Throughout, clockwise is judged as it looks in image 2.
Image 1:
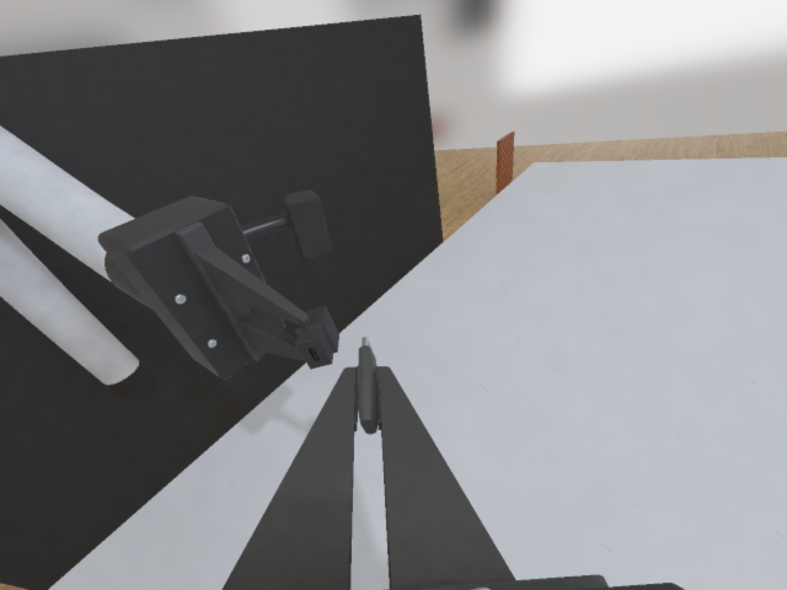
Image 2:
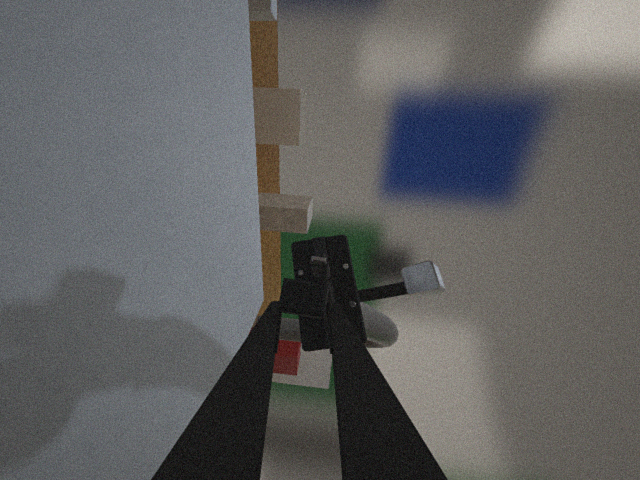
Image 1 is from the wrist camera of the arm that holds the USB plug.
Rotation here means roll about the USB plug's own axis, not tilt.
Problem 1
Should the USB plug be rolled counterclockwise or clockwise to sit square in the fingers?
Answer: Counterclockwise
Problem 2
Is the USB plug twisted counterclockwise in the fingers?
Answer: No
